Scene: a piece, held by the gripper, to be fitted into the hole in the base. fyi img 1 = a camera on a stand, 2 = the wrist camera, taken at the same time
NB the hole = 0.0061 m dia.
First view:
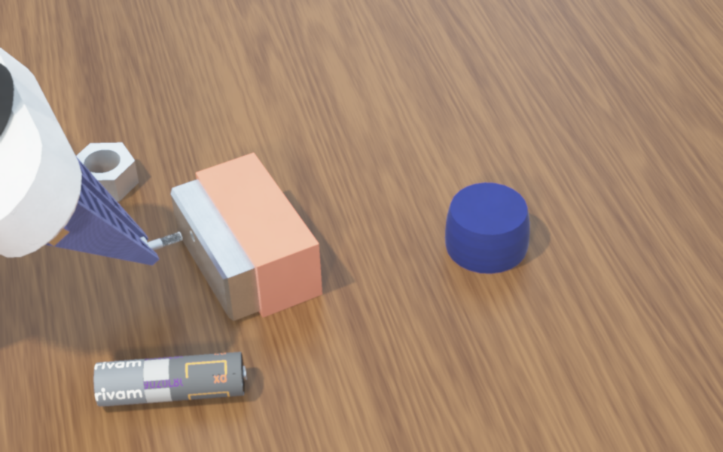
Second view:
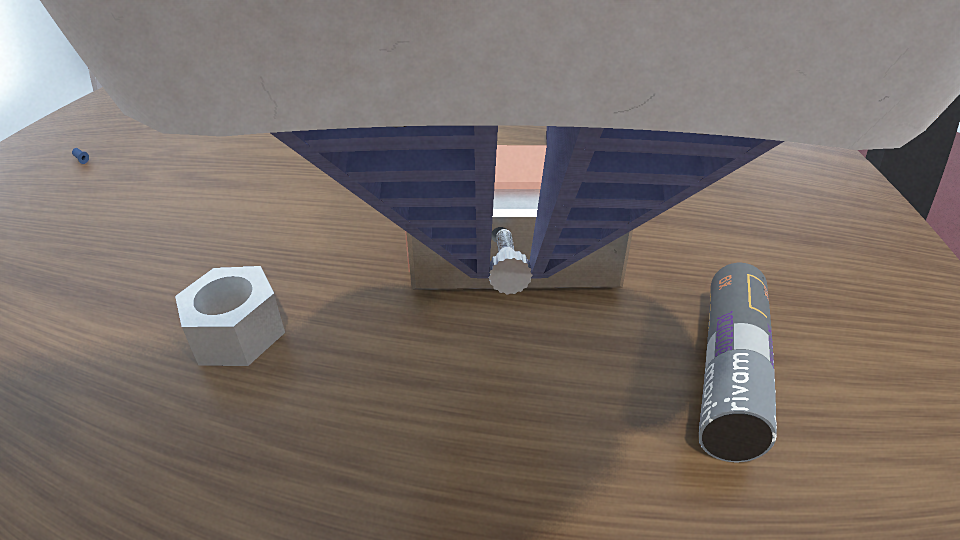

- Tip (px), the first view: [180, 236]
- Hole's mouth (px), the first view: [192, 235]
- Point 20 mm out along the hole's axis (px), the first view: [156, 248]
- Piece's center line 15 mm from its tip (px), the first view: [153, 245]
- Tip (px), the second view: [504, 235]
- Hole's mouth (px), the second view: [500, 235]
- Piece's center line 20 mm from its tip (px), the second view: [509, 270]
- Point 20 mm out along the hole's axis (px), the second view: [503, 270]
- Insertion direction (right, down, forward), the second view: [-0.02, -0.57, 0.82]
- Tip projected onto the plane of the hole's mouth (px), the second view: [502, 225]
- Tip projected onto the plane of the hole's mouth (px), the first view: [192, 231]

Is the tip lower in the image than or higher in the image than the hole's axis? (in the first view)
Higher

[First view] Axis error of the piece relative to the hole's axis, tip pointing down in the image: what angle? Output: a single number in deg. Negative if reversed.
0

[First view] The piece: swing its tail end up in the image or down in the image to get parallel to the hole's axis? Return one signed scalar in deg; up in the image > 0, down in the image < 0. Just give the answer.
0

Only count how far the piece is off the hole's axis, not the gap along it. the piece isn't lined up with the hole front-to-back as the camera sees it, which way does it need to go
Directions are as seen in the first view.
back, away from the camera

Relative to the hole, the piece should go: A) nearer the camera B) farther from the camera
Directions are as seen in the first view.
B
